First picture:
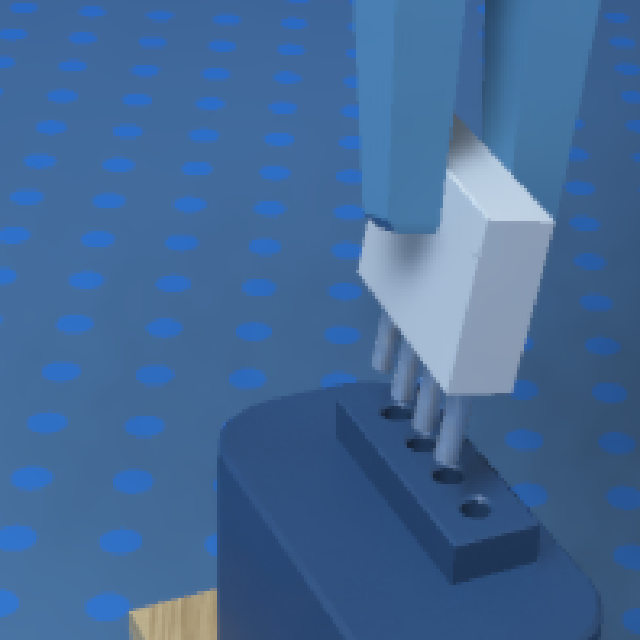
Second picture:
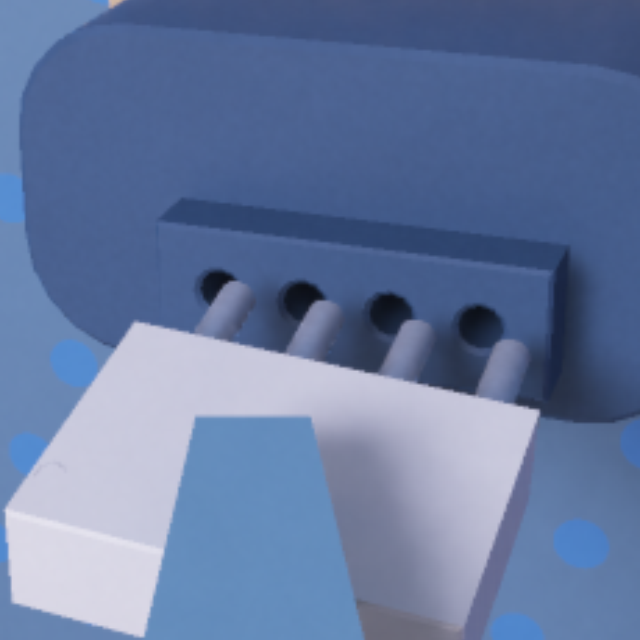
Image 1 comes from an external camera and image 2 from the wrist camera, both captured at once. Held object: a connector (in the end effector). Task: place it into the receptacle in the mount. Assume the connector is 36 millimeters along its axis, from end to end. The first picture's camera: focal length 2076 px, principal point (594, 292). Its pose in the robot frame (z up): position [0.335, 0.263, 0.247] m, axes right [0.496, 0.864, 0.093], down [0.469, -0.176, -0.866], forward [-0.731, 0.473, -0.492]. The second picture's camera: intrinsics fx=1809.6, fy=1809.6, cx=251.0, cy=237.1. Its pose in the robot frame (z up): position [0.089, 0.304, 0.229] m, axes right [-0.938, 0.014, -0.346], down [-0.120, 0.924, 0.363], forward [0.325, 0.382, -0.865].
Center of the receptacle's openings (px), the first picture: (435, 457)
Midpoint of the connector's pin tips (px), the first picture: (413, 410)
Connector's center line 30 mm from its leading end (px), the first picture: (460, 206)
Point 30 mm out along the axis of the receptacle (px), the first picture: (448, 259)
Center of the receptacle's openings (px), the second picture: (346, 311)
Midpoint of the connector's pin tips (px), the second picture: (372, 325)
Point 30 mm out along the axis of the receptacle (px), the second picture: (223, 473)
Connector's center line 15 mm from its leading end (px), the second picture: (318, 431)
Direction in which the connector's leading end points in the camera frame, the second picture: [0.33, -0.52, 0.79]
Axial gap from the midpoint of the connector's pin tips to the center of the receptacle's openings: 5 mm
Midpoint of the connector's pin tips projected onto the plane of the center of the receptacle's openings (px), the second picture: (389, 300)
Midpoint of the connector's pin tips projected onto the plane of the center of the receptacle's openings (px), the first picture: (411, 444)
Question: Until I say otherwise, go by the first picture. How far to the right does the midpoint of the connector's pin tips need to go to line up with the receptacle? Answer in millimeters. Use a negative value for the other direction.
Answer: +3
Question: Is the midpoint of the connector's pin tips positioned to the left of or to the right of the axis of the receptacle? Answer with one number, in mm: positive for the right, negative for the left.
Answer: -3
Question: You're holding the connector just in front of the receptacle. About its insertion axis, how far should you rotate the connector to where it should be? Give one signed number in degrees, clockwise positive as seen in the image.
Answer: -5°
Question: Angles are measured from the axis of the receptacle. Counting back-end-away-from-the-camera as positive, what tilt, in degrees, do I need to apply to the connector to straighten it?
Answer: -5 degrees
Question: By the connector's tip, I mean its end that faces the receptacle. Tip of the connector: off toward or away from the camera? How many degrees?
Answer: Toward, 5°
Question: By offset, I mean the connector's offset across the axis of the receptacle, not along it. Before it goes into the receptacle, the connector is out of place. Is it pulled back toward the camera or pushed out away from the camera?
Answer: Pushed out
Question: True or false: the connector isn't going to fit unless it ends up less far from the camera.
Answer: True
